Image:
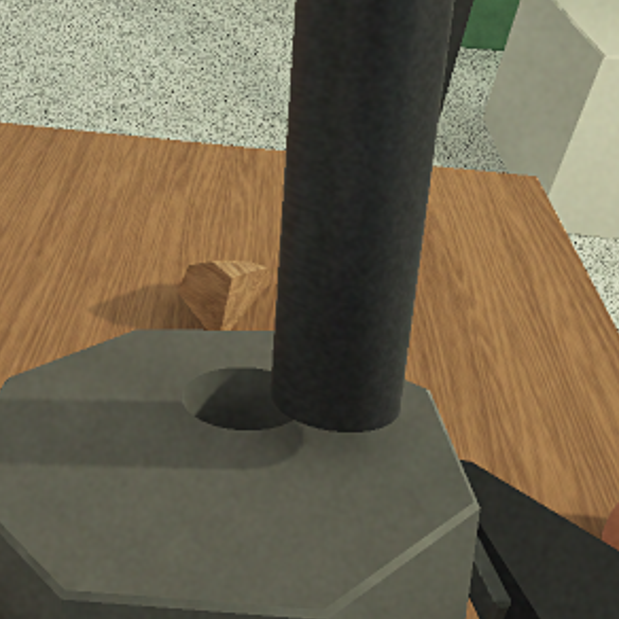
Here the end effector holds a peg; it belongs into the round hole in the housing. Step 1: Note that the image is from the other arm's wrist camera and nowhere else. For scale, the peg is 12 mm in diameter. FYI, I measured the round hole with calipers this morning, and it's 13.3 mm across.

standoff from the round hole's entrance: 4 mm
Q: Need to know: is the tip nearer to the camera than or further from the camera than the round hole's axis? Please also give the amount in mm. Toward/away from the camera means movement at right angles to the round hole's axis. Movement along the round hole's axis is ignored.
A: nearer, 6 mm
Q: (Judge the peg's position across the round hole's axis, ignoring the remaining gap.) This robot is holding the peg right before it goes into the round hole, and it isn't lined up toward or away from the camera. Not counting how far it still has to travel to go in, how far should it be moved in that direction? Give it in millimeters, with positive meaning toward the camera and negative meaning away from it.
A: -6 mm
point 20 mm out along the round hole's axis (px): (243, 219)
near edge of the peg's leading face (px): (336, 431)
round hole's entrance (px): (243, 396)
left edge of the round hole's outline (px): (182, 393)
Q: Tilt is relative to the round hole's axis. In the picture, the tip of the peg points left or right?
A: left
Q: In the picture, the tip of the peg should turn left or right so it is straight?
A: right
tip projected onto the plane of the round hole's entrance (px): (332, 435)
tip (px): (334, 398)
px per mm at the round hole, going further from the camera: 4.7
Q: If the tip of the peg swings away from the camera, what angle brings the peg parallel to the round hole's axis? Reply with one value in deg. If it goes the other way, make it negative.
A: 0.7
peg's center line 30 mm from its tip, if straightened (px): (349, 80)
